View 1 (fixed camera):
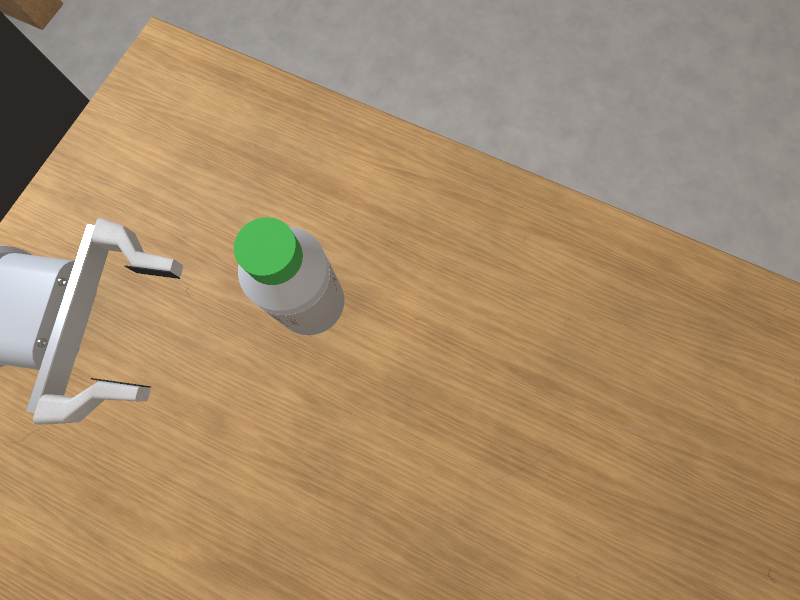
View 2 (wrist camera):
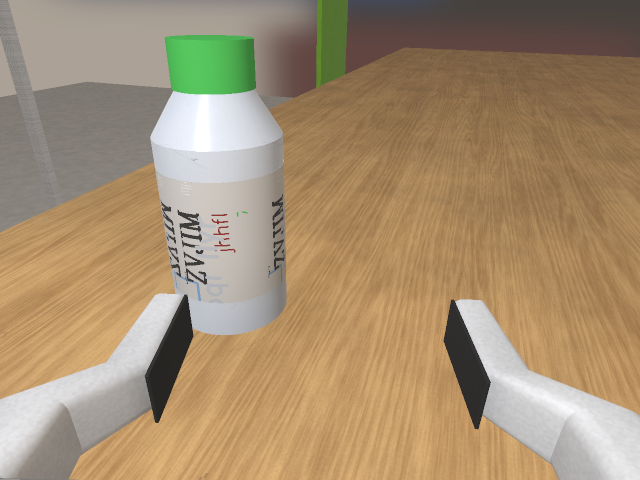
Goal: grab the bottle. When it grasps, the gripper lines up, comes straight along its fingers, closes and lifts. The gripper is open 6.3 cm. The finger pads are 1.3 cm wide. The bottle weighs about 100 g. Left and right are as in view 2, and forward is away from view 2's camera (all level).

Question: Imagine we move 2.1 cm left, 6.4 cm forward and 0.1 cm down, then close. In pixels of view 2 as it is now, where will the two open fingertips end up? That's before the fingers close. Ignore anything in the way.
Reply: (178, 213) and (347, 216)

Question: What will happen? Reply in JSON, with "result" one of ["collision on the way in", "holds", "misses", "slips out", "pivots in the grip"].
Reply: {"result": "collision on the way in"}

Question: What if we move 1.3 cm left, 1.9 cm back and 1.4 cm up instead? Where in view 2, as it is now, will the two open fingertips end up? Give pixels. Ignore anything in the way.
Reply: (91, 317) and (417, 323)

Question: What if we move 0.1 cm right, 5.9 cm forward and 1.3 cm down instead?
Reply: (238, 247) and (405, 250)

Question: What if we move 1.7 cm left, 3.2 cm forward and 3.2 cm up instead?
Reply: (146, 148) and (374, 152)
